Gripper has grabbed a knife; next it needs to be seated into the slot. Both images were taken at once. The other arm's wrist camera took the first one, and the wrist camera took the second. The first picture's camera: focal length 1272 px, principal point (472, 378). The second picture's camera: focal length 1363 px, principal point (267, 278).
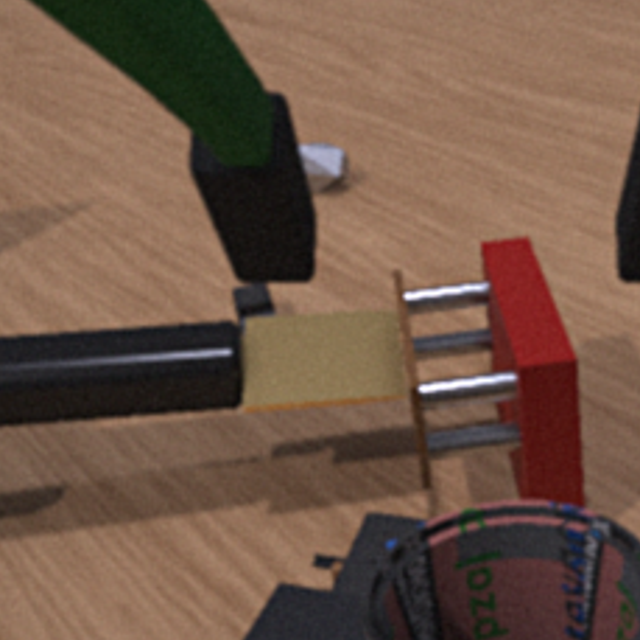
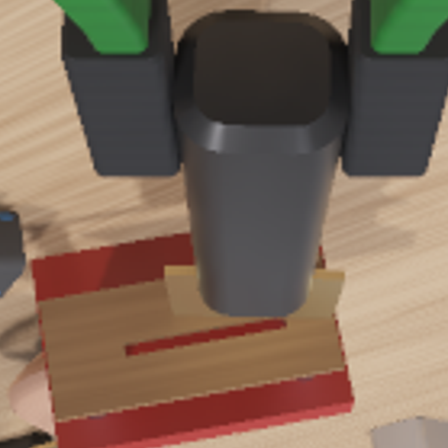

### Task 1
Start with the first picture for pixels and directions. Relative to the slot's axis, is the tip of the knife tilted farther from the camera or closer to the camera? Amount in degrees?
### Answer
2° farther
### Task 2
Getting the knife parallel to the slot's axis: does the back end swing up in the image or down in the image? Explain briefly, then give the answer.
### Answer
Tip at (401, 352)
50 mm back along its center line: (145, 371)
If it were straight, that would be at (148, 385)
The difference has a component of 14.8 px up in the image
At about 5.15 px/mm, that's 14.8 / 5.15 = 2.9 mm
Its back end leans asin(2.9 / 50) = 3° that way, so its tip points down in the image
Answer: down
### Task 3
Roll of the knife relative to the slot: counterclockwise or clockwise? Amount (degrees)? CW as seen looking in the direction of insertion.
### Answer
12° clockwise
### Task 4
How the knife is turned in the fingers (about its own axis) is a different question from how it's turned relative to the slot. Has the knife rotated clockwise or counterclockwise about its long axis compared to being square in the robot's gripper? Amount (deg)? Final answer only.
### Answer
1° clockwise
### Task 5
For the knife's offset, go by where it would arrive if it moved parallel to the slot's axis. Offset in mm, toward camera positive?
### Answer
-8.5 mm
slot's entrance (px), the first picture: (405, 363)
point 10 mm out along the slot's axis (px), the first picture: (353, 370)
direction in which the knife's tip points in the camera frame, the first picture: [0.99, -0.07, 0.09]
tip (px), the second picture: (253, 315)
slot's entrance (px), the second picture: (205, 335)
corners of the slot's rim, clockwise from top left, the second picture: (123, 343), (284, 314), (287, 327), (125, 356)
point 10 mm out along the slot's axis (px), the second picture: (203, 319)
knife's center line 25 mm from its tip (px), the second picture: (254, 281)
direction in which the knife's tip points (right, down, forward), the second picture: [-0.02, 0.23, 0.97]
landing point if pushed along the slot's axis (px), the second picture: (253, 315)
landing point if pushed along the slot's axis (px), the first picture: (403, 352)
